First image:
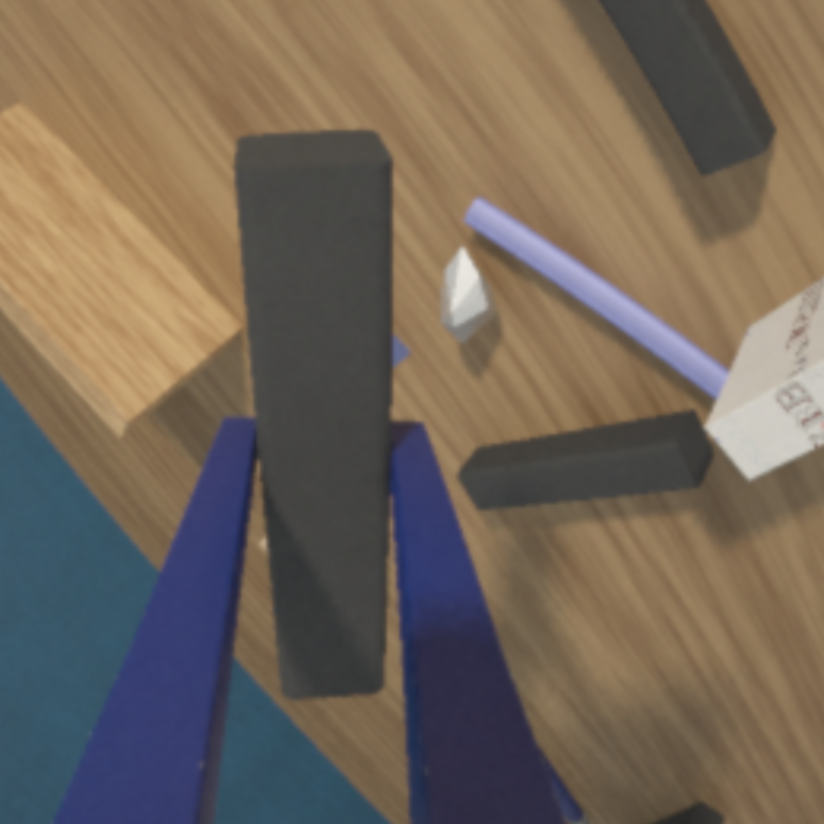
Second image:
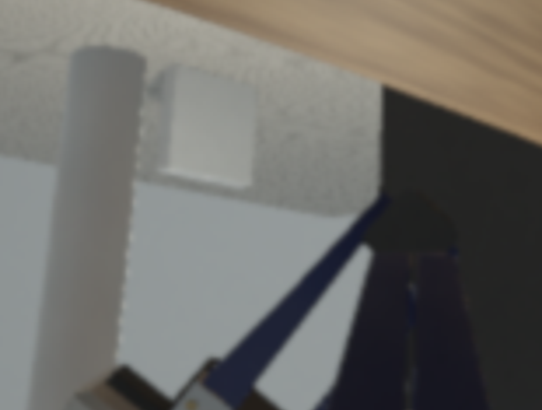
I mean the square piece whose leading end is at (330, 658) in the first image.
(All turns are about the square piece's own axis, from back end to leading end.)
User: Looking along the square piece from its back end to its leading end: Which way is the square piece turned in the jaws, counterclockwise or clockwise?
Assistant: counterclockwise
